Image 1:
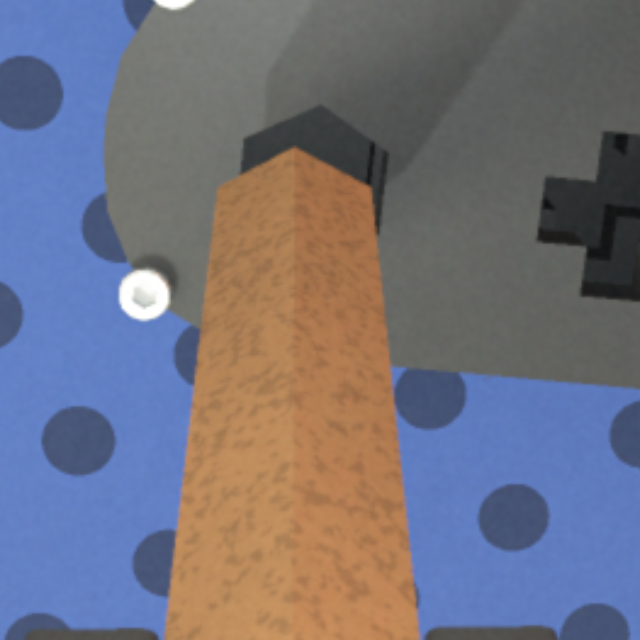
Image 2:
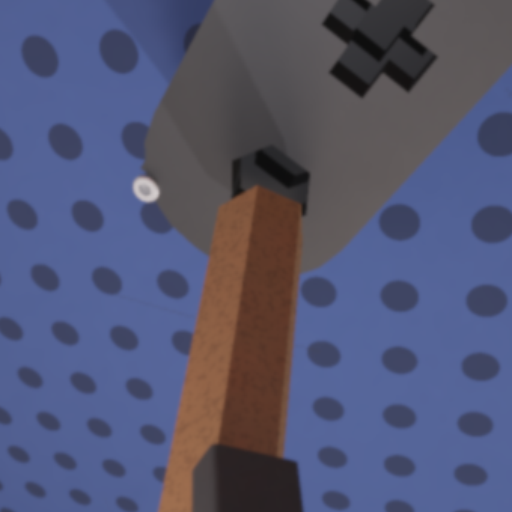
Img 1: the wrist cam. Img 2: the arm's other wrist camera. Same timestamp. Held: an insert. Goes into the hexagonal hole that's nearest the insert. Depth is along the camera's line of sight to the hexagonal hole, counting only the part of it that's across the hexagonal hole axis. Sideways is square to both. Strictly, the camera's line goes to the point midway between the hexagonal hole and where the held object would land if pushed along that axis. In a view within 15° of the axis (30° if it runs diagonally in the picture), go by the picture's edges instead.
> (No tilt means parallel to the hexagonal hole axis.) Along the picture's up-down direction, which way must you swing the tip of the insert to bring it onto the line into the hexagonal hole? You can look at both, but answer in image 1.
Downward
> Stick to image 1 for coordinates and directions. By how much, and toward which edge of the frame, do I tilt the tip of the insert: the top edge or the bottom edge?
13° toward the bottom edge
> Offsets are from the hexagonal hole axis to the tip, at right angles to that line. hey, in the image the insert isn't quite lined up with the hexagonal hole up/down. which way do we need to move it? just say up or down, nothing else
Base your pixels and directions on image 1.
up
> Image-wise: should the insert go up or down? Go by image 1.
Up
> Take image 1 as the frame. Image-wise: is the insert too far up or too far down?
Too far down
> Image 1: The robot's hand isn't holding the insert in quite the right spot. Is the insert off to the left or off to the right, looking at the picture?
It's off to the left.
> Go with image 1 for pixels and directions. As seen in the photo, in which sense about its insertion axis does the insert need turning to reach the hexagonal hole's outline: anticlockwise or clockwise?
clockwise
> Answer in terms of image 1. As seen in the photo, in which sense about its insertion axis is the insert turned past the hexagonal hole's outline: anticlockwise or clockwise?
anticlockwise
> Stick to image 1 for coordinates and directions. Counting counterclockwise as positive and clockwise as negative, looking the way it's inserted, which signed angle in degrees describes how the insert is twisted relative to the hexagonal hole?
6°
